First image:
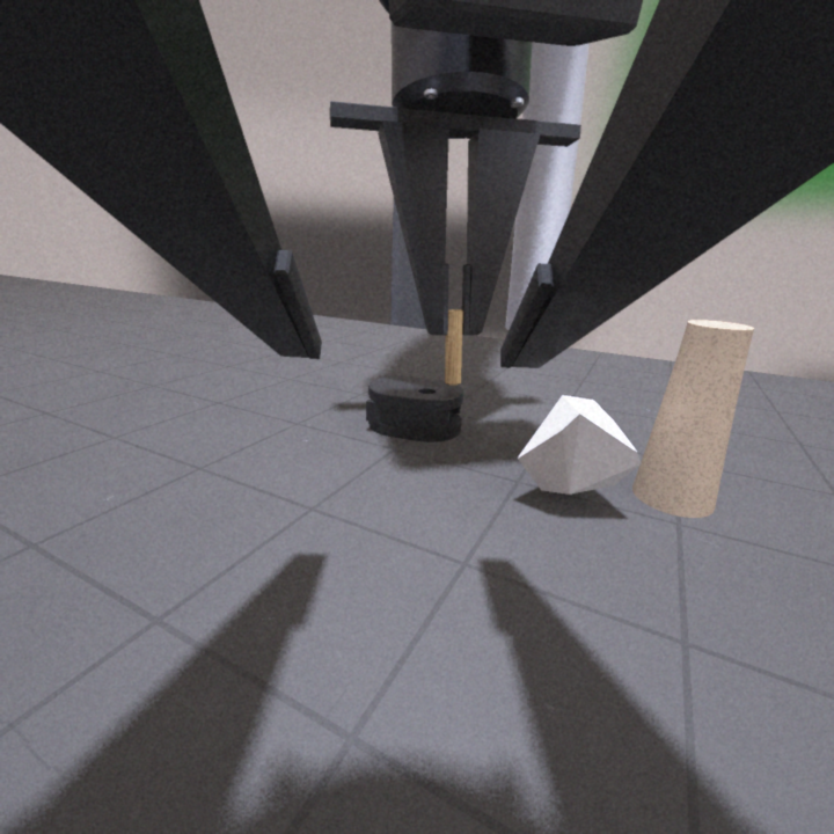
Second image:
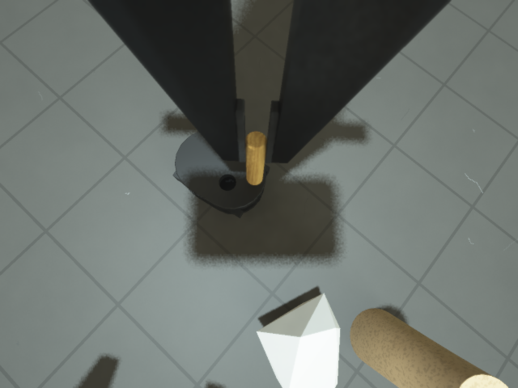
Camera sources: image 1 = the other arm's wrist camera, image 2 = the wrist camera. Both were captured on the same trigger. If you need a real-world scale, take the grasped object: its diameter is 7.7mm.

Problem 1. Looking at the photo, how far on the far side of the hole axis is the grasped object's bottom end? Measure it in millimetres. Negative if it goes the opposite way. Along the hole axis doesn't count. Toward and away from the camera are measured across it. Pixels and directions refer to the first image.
5.4

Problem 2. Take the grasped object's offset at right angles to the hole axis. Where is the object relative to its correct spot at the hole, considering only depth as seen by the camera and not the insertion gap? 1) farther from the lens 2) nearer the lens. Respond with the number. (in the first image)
1

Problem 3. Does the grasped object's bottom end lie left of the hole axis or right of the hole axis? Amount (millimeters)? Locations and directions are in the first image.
Right, 12.1 mm

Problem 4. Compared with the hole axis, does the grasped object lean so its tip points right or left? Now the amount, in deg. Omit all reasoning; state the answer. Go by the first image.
Right, 2 deg

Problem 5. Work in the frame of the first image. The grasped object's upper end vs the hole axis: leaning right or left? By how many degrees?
Left, 2 deg

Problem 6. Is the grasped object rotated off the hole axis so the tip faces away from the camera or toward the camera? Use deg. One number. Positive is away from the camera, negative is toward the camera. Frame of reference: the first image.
-7

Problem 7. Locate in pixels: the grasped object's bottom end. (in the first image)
[452, 383]

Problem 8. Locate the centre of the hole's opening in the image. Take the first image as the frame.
[427, 391]

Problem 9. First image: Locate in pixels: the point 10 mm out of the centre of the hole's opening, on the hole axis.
[428, 370]

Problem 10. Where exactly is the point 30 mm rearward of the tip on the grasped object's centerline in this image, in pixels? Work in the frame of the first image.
[454, 320]

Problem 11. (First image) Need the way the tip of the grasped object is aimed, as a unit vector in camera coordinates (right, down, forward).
[0.00, 0.97, 0.23]

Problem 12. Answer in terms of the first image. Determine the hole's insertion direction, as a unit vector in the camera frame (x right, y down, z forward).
[-0.04, 0.93, 0.36]

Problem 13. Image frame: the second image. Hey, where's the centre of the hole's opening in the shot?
[227, 182]

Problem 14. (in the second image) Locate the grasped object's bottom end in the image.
[254, 178]

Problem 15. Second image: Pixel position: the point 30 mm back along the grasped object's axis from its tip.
[255, 146]

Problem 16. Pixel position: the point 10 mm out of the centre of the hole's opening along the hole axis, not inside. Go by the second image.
[225, 176]

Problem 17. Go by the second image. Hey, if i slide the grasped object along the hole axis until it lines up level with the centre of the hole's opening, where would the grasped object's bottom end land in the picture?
[254, 179]

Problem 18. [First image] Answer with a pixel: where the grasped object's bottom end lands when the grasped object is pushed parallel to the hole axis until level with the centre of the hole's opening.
[452, 389]

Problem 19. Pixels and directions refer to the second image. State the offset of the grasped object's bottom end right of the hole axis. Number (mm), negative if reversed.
13.2

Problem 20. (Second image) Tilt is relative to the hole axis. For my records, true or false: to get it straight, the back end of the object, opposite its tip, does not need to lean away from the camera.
True
